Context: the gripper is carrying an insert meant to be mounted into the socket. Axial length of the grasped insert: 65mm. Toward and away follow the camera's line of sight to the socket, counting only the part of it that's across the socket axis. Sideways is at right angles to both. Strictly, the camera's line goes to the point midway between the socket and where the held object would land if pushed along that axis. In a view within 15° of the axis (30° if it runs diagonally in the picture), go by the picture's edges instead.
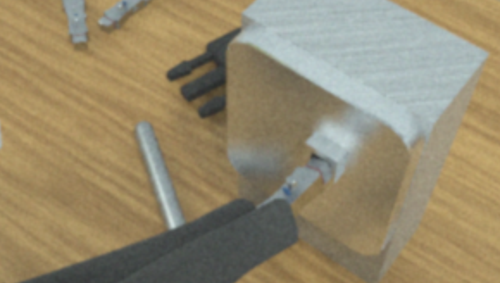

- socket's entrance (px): [319, 163]
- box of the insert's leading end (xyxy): [312, 156, 332, 177]
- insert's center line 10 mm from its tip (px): [300, 190]
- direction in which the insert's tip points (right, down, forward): [0.64, -0.61, 0.47]
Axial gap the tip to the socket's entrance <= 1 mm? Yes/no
yes
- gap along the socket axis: 0.6 mm
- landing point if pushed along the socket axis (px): [324, 165]
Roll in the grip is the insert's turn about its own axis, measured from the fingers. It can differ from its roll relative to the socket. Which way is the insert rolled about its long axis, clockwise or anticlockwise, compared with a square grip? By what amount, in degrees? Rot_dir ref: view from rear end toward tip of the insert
Hard to tell from this view: probably between 46 deg clockwise and 7 deg clockwise. I'd look again from closer, or from another side.
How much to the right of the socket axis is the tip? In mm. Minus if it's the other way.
1.2
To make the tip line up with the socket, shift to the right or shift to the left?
left
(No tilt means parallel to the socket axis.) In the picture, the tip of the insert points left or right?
right
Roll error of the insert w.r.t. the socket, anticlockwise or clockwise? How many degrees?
Hard to tell from this view: somewhere between 6 deg clockwise and 33 deg anticlockwise. A closer look or another angle would help.
